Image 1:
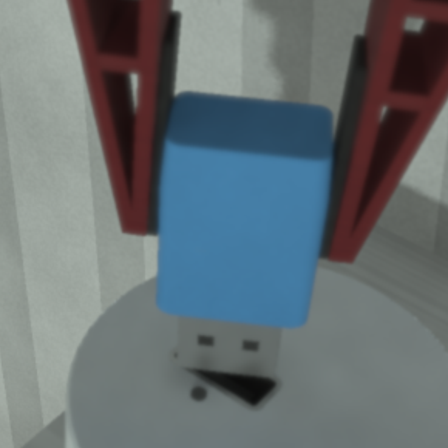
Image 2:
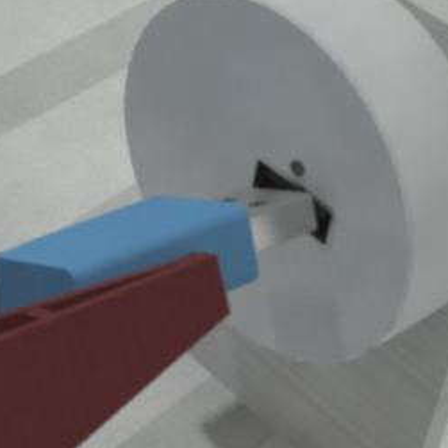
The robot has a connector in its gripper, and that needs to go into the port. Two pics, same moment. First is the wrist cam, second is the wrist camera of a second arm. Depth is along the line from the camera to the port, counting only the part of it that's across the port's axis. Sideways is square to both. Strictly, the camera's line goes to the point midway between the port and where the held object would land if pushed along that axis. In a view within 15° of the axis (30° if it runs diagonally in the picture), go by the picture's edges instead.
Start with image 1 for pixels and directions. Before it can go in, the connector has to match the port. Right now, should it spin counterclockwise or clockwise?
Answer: clockwise

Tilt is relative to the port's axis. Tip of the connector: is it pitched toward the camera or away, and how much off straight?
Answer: Away, 5.4°

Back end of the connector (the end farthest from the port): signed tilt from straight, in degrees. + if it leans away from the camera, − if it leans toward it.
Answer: -5.4°

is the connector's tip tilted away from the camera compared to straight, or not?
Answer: yes
